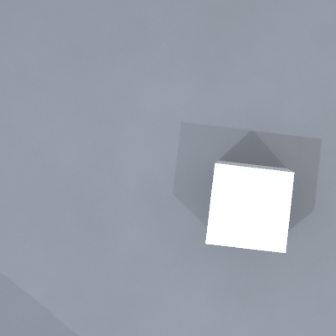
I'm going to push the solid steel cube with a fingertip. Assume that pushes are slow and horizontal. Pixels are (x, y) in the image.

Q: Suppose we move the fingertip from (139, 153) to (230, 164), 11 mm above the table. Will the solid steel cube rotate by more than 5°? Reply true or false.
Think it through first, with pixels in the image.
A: In the image, it goes mostly right.
The center of mass is at (249, 203).
The push's line passes above the center of mass.
Pushing right, above the center of mass, turns it clockwise.
Answer: true
